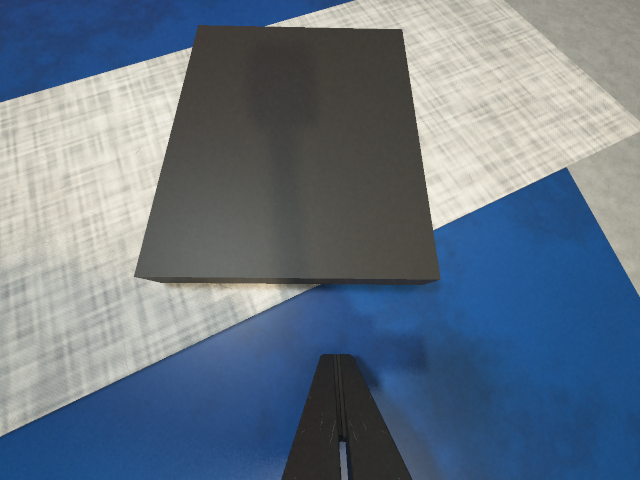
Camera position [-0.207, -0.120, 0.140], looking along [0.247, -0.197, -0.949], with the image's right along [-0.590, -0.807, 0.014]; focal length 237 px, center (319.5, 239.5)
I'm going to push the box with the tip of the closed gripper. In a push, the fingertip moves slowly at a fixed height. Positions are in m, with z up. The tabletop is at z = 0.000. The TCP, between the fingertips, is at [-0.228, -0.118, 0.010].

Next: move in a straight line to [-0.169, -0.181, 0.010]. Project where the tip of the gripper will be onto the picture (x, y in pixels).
[359, 204]

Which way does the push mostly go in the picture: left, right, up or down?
up

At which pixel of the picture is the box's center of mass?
[297, 139]

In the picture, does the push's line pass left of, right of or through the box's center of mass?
Right of it

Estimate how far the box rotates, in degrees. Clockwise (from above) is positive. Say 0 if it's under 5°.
-11
